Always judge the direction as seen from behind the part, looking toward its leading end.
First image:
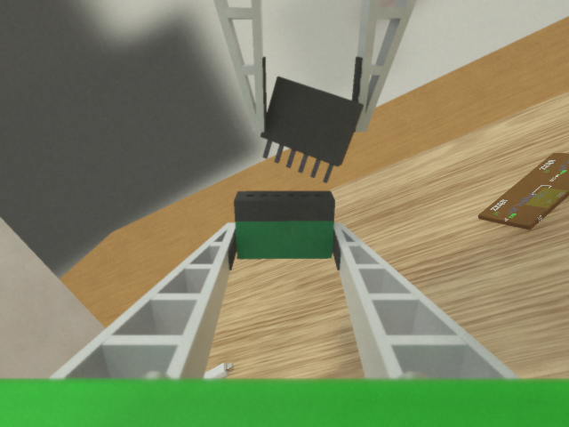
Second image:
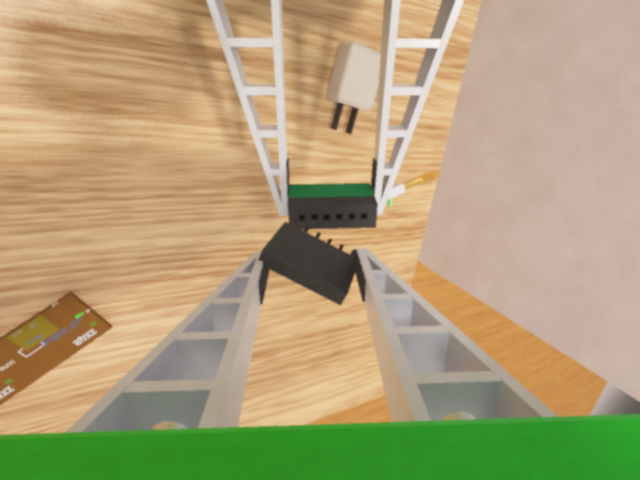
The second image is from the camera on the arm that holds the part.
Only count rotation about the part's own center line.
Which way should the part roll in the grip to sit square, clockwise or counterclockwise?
Counterclockwise

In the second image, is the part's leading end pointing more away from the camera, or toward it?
Away
